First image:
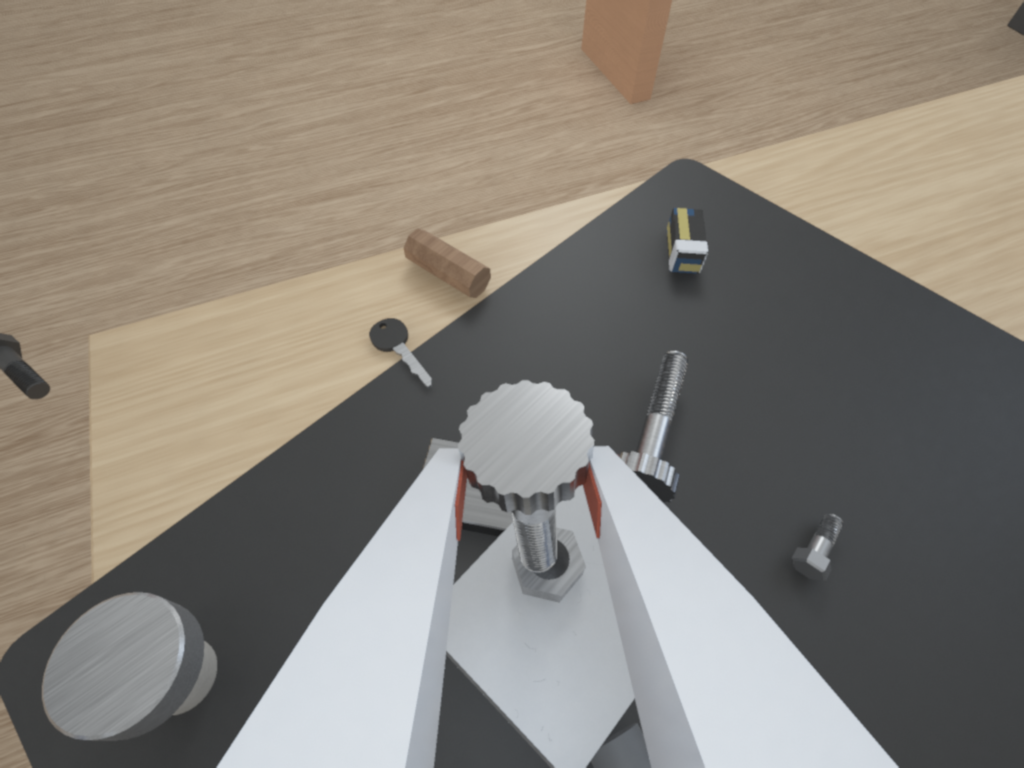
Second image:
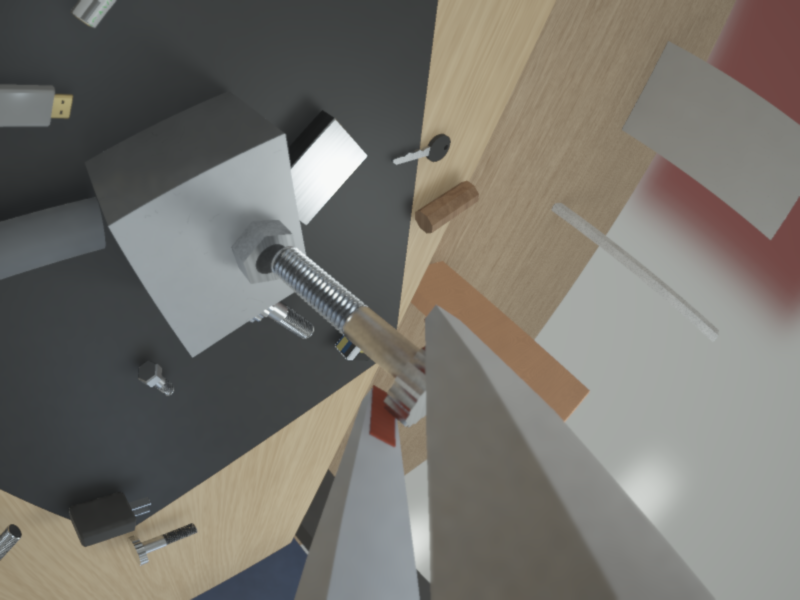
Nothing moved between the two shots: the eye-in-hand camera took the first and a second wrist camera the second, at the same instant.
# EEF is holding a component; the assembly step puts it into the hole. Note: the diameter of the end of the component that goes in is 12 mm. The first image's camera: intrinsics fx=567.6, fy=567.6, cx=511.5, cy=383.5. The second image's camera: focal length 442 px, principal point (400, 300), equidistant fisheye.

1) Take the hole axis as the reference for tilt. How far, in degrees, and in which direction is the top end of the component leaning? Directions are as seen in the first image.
5° to the left

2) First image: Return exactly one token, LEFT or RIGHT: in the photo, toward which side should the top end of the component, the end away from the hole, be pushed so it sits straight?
RIGHT

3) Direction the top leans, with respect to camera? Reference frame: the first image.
Away from the camera.

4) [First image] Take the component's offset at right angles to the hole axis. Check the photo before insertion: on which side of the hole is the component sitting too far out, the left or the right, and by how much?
The left, 3.5 mm

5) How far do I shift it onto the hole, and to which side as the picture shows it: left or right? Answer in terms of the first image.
3.5 mm to the right

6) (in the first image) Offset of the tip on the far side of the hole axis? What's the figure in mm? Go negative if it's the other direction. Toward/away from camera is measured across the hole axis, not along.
-1.0
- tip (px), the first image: (538, 554)
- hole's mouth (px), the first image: (548, 558)
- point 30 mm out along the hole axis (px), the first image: (555, 527)
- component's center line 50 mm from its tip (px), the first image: (530, 479)
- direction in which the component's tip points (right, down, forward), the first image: [0.07, 0.60, 0.80]
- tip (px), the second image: (283, 259)
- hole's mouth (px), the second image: (271, 259)
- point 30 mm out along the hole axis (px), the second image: (318, 312)
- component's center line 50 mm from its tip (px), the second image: (387, 347)
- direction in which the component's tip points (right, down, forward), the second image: [-0.74, -0.57, 0.37]
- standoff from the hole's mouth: 5.4 mm
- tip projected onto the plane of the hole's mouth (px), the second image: (276, 250)
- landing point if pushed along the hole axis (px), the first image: (537, 559)
